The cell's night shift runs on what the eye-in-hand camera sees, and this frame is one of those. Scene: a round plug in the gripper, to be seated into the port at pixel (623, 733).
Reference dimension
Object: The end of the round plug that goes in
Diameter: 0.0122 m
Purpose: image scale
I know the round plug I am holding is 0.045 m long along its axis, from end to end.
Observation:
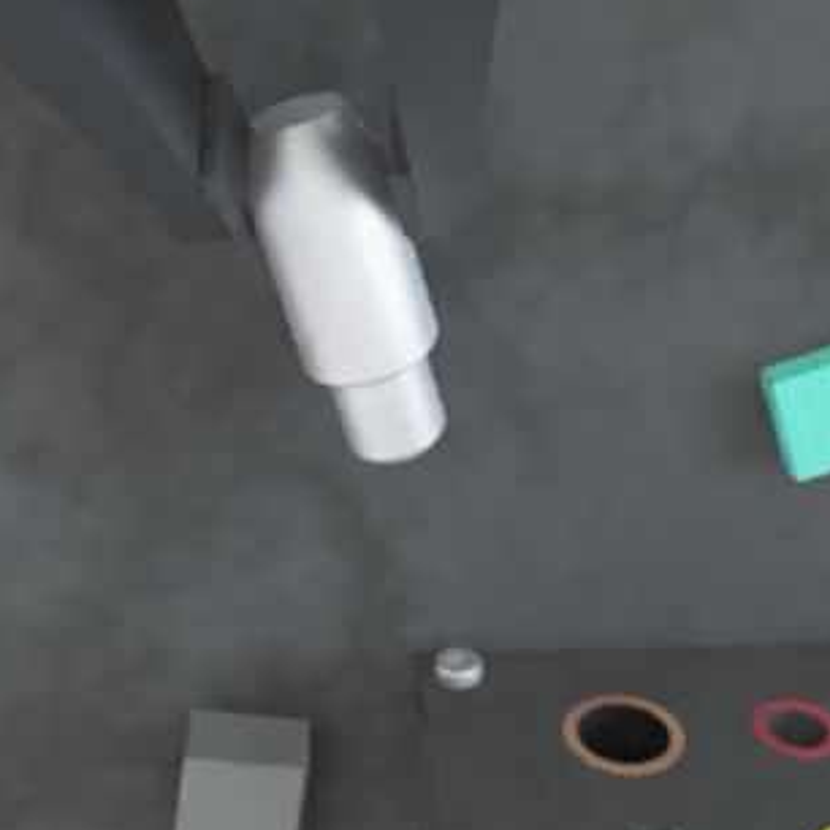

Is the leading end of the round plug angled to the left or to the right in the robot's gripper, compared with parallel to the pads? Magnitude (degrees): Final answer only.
13° right

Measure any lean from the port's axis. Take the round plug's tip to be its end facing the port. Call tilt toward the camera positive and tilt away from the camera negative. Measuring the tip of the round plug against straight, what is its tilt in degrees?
-7°

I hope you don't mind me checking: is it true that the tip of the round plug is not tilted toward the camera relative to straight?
Yes

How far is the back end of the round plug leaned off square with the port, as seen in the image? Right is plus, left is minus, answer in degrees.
-15°

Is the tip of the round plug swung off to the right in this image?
Yes.

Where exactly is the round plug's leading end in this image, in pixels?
(400, 442)

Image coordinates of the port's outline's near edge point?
(626, 765)

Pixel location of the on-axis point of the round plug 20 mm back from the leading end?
(357, 304)

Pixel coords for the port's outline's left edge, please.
(575, 730)

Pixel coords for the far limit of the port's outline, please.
(621, 703)

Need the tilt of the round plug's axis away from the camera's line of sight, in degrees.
59

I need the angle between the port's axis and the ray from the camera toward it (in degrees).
53

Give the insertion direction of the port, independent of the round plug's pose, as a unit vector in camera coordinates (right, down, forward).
[-0.01, 0.95, 0.30]

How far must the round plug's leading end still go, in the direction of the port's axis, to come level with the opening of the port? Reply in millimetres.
40.9 mm

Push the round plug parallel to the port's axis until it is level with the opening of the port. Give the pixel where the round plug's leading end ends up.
(398, 718)

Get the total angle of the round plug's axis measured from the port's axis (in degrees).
17
